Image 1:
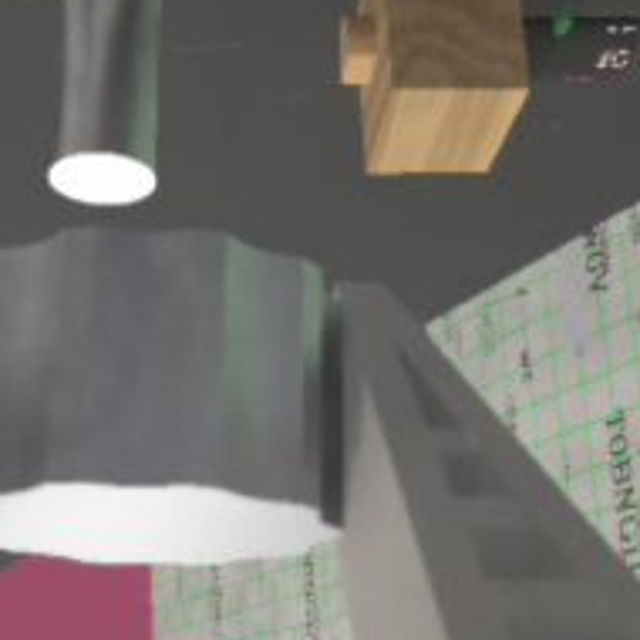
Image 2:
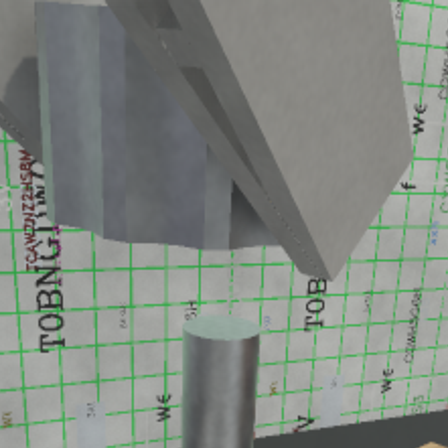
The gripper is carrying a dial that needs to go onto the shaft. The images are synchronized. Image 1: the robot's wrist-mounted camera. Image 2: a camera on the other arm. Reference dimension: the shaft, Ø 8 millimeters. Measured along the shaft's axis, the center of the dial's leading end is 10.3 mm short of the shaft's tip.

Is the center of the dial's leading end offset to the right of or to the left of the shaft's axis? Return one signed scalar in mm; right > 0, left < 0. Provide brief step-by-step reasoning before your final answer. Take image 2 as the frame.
Leading end at (188, 216), shaft at (221, 327)
Gap along the axis ≈ 10.3 mm
Pushed straight on, it lands at (186, 317)
Its miss has a component of 35.3 px left
Scale that way ≈ 9.65 px/mm
Offset = 35.3 / 9.65 = 3.7 mm
Answer: -3.7
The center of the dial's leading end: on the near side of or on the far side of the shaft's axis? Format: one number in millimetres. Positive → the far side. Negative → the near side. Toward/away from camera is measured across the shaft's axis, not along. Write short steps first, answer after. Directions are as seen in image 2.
Image 2: leading end at (188, 216), shaft at (221, 327)
Image 1: leading end at (155, 301), shaft at (102, 179)
Let g be the gap along the axis, d the offset away from image 2's camera, and s the offset to the right in image 2
s ≈ -3.7 mm
In image 2 it looks 10.6 mm out along the axis: 0.95 g + 0.31 d + 0.01 s = 10.6
In image 1 it looks 4.4 mm across the axis (right is positive): 0.76 d - 0.65 s = 4.4
Solving: g = 10.3 mm, d = 2.6 mm
Answer: 2.6
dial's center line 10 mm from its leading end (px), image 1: (148, 431)
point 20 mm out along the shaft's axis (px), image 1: (88, 428)
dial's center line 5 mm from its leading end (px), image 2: (189, 163)
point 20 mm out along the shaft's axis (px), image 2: (229, 114)
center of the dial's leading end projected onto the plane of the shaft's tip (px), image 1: (160, 178)
